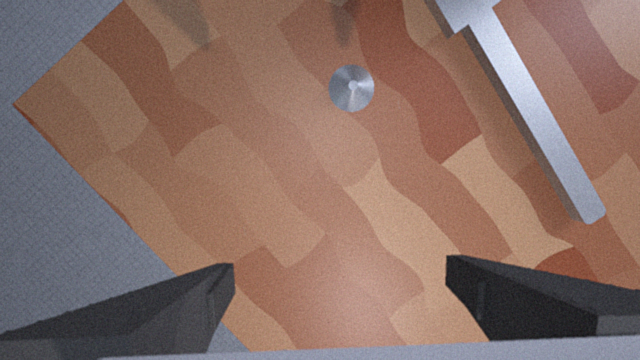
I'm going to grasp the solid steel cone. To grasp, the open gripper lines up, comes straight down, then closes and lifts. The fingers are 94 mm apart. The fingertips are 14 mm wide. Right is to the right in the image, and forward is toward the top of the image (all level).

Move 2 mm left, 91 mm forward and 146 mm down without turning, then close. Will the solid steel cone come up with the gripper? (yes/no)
no

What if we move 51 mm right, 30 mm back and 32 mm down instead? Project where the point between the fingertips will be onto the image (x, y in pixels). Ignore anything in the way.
(420, 294)

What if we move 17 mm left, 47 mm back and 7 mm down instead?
(304, 356)
